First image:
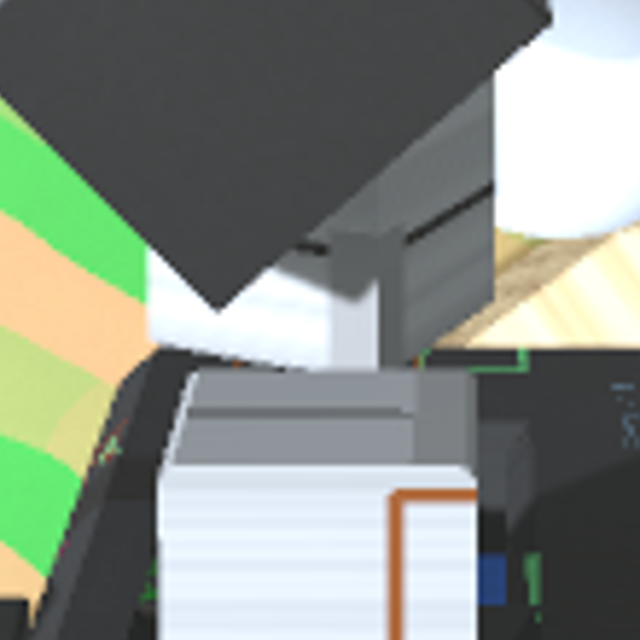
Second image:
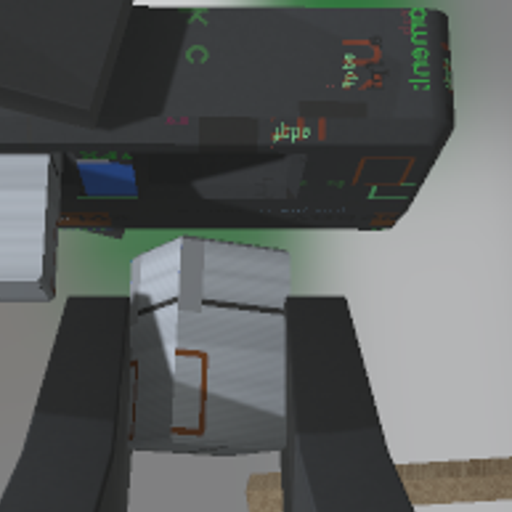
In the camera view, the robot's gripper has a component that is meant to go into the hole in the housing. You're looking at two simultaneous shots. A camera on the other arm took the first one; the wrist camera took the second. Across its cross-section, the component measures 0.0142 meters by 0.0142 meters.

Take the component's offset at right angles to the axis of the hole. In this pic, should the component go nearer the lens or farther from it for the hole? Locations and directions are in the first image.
Farther
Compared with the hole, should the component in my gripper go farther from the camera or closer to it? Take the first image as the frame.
It should go farther from the camera.
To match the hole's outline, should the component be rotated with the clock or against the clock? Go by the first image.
against
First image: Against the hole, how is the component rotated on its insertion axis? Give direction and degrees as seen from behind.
Clockwise 26°
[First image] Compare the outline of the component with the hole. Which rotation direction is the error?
Clockwise
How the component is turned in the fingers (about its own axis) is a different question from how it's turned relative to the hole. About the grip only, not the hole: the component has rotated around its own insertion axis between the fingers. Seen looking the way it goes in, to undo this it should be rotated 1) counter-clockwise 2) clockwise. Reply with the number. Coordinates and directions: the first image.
1
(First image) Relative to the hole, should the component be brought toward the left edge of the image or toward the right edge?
It should be brought toward the right edge.
